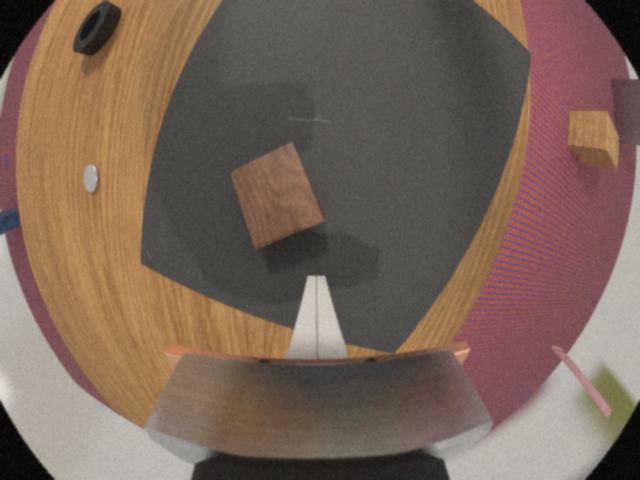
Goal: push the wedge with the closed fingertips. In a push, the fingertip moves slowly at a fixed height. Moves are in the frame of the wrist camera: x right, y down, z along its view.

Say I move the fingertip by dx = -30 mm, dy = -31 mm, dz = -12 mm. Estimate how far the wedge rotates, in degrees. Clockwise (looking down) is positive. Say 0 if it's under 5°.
19

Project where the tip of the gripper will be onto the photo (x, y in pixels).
(265, 229)

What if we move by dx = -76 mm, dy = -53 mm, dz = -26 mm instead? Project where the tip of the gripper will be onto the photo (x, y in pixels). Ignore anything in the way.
(190, 193)

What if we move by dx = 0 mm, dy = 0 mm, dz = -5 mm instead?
(316, 280)

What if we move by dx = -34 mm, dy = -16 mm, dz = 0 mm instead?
(263, 254)

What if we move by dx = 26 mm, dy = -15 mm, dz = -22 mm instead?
(364, 258)

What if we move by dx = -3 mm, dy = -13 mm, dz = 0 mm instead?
(311, 258)
